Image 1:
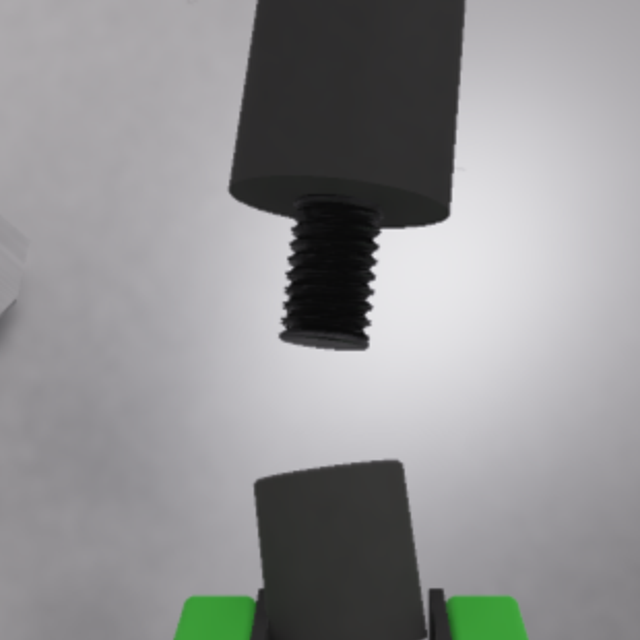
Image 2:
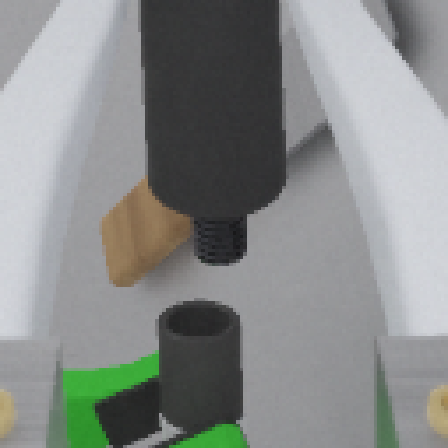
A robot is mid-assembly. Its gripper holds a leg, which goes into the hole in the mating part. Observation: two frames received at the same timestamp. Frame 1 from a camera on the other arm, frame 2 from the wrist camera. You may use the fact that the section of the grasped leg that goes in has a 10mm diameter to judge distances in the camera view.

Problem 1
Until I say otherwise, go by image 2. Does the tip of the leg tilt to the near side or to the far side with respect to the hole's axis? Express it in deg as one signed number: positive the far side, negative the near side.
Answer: +13.8
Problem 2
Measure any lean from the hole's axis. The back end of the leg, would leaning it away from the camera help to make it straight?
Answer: Yes
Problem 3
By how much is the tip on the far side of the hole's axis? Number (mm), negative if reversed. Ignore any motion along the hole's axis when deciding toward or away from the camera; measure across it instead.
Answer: -1
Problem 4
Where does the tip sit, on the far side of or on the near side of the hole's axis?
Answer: near side
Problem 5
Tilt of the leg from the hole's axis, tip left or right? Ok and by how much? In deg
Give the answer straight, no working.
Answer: right, 0.4°
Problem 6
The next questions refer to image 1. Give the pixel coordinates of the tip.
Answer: (323, 344)
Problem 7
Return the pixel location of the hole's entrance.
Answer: (328, 470)
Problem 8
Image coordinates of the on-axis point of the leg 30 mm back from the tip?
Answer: (353, 72)
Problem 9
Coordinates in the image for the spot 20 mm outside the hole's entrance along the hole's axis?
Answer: (303, 268)
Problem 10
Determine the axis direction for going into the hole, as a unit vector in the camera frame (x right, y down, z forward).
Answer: [0.13, 0.92, -0.36]
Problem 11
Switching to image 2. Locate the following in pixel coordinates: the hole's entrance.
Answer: (198, 318)
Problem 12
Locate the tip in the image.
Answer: (220, 249)
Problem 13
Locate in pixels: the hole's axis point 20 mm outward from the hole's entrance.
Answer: (194, 207)
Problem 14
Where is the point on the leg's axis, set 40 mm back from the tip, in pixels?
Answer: (210, 45)
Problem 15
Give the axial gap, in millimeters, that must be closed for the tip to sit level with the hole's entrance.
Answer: 13 mm
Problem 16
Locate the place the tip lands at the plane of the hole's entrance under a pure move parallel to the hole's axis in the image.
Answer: (222, 320)
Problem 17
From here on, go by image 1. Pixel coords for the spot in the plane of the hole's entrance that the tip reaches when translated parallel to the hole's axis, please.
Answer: (339, 471)
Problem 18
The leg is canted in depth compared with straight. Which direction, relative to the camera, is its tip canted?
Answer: Away from the camera
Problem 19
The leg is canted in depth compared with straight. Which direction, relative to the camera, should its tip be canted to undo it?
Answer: Toward the camera
